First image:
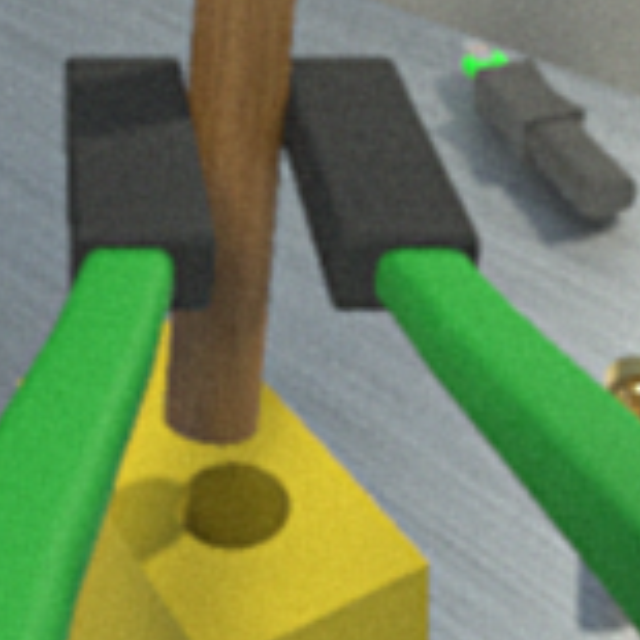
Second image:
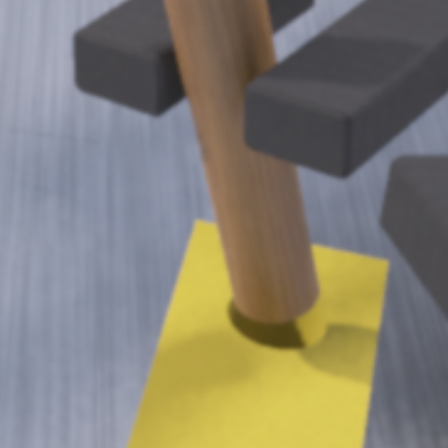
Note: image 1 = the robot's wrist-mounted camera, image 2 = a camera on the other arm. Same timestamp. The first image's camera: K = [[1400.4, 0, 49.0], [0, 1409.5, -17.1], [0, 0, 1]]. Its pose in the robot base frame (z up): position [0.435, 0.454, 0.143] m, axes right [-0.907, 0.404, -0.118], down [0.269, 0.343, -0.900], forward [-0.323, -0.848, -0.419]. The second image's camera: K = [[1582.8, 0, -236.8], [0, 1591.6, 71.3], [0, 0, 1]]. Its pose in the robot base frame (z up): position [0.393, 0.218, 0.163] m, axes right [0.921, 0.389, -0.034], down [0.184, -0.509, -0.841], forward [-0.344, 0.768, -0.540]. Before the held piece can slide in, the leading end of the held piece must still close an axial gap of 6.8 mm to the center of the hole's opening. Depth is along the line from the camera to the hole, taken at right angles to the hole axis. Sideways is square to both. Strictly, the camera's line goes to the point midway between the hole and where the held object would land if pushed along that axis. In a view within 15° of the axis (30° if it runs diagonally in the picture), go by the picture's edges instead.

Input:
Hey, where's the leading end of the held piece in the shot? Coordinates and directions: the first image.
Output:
(210, 421)
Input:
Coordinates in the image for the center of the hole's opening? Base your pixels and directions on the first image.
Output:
(232, 504)
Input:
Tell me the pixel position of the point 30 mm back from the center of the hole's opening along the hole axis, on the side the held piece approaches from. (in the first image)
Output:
(210, 242)
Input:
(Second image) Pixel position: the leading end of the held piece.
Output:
(275, 291)
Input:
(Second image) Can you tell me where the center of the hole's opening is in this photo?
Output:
(276, 317)
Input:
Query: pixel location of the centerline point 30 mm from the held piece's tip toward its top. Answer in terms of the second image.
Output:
(231, 79)
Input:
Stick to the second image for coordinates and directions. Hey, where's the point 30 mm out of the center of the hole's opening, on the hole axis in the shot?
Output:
(317, 95)
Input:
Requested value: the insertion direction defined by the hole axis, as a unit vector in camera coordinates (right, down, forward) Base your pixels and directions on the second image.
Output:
[0.03, 0.84, 0.54]
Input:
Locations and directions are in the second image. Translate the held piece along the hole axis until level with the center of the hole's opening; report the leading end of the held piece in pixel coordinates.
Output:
(267, 338)
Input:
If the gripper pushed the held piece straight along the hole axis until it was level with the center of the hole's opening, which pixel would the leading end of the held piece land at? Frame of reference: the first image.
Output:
(215, 475)
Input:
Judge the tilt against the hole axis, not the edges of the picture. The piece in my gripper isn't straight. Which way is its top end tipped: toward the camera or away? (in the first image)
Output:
Away from the camera.
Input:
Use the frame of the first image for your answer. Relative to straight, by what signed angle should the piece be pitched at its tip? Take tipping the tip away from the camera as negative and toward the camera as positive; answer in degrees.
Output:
-15°
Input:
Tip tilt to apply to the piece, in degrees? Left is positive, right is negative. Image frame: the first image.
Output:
-9°
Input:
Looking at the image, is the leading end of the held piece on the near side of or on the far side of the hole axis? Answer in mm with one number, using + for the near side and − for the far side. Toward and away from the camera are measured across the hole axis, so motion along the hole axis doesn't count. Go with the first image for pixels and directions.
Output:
-3.8
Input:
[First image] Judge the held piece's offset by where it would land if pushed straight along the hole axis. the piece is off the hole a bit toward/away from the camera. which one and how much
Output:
away, 3.8 mm
